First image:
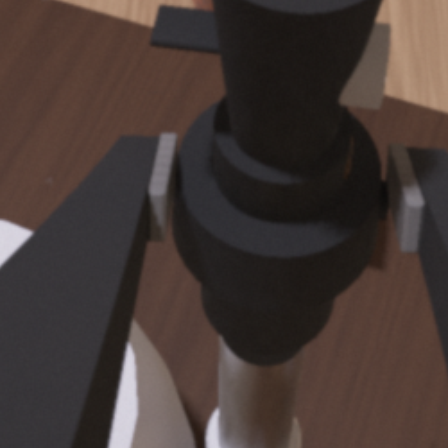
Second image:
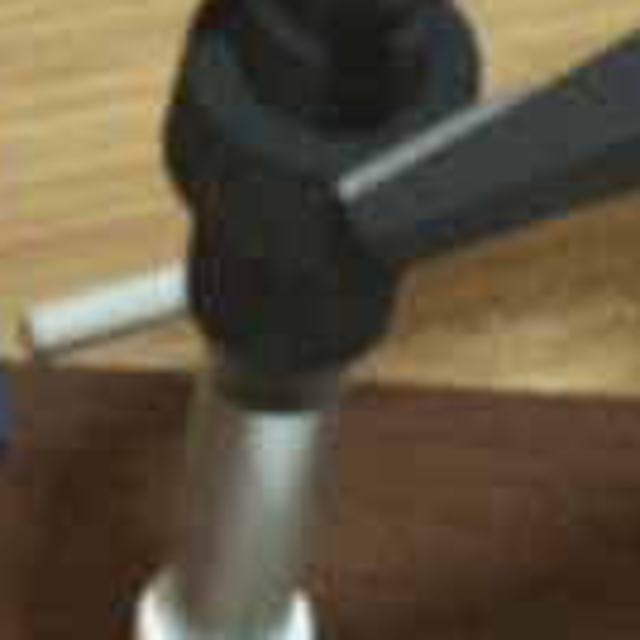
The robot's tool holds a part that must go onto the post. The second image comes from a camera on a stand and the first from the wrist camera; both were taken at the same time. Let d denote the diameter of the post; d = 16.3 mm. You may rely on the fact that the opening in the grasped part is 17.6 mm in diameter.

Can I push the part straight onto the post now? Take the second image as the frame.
Yes. It's lined up and straight, so slide it straight on.
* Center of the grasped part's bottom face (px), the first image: (267,292)
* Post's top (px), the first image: (264,324)
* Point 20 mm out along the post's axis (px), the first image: (269,270)
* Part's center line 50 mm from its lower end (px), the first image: (283,119)
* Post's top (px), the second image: (276,356)
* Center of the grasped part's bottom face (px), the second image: (288,291)
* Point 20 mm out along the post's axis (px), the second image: (297,248)
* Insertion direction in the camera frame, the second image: [-0.03, 0.55, 0.83]
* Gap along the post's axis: 12.3 mm
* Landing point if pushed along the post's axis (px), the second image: (276,356)
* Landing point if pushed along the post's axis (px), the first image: (264,324)
